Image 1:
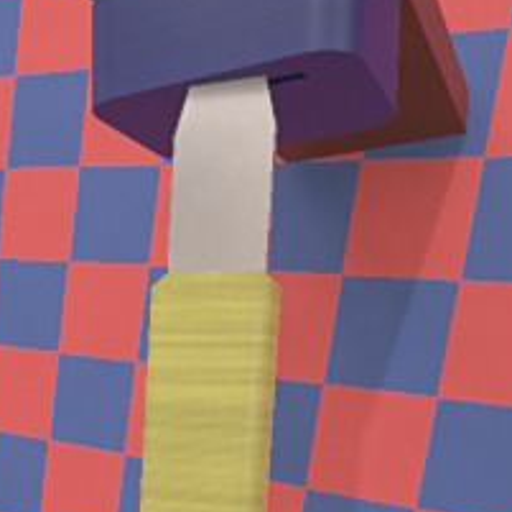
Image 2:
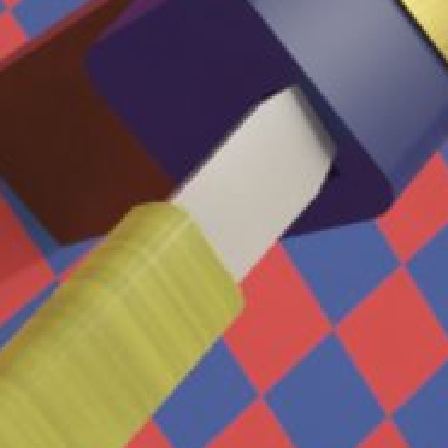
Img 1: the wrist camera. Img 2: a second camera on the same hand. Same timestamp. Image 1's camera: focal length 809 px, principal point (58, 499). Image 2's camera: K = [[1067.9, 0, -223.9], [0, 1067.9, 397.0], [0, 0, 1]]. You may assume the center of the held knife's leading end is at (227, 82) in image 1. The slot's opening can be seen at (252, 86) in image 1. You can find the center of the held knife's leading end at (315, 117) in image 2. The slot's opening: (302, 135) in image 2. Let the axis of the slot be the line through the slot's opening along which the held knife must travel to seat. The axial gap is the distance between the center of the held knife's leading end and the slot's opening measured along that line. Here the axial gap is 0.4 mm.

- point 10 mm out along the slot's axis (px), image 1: (250, 148)
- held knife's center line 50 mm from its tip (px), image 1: (209, 387)
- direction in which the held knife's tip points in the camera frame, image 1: [0.04, -0.99, -0.10]
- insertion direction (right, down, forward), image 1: [0.00, -0.99, -0.11]
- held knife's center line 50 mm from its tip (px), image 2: (117, 337)
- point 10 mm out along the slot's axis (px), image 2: (265, 177)
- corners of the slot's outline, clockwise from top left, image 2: (261, 95), (274, 89), (342, 175), (329, 179)
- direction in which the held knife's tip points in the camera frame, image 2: [0.68, -0.69, 0.25]
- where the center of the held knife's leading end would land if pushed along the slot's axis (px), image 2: (316, 115)
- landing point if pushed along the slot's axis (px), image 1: (227, 79)

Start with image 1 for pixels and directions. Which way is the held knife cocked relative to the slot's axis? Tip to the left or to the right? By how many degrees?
right, 2.3 degrees

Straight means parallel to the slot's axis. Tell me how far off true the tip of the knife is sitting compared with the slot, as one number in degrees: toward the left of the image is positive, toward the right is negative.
-2.3°

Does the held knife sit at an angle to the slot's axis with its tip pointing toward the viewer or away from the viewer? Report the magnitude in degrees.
away, 1.1 degrees

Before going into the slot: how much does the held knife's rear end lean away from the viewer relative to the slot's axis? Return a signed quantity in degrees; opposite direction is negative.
-1.1

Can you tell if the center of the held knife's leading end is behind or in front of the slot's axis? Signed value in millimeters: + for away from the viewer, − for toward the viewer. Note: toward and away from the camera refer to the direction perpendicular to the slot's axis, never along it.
-3.7

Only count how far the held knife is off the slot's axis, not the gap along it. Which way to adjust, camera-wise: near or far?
Far.

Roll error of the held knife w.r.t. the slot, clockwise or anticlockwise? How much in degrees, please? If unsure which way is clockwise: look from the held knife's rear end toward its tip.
clockwise, 6.0 degrees

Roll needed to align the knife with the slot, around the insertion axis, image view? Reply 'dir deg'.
ccw 6.0

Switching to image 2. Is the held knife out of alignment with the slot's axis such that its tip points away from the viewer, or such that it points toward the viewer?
away
